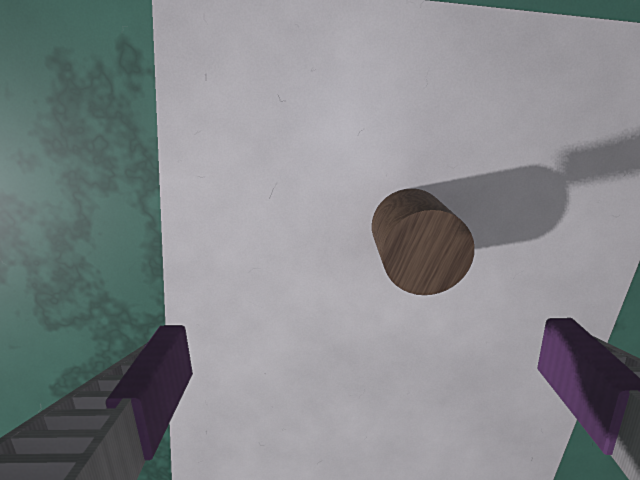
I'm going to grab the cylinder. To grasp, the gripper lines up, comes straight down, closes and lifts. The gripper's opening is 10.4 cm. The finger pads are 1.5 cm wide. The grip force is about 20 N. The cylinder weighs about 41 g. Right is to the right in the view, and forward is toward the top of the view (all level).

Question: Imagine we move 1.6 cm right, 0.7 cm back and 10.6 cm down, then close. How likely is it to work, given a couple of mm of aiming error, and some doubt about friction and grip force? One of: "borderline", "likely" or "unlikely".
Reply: likely

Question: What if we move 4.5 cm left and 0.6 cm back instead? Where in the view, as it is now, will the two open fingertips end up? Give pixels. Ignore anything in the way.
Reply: [44, 367] and [385, 361]

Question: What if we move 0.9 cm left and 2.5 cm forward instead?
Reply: [147, 274] and [524, 266]
